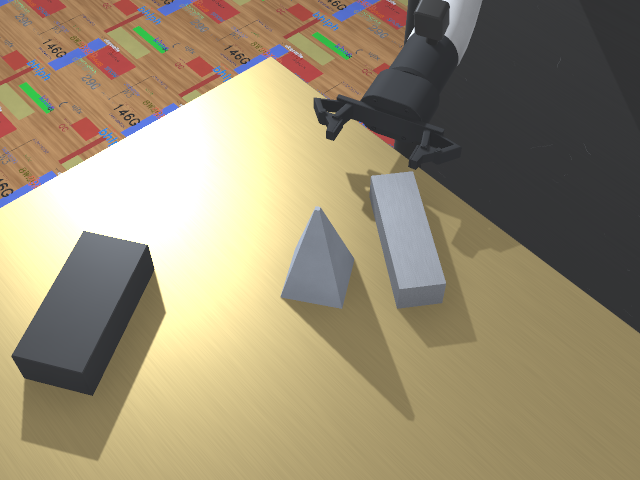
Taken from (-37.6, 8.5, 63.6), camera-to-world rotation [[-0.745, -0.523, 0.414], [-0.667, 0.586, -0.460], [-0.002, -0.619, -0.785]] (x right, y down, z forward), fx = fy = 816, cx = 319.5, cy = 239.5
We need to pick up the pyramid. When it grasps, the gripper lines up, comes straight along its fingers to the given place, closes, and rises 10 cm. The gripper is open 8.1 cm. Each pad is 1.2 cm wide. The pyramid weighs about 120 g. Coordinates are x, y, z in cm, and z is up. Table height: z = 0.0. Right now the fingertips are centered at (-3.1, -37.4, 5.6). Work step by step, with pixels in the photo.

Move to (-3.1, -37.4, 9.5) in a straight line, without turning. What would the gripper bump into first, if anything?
Path of the gripper's tip: (370, 149) to (372, 120)
Height above the table: 5.6 cm to 9.5 cm
Nothing is in the way.
Answer: Nothing
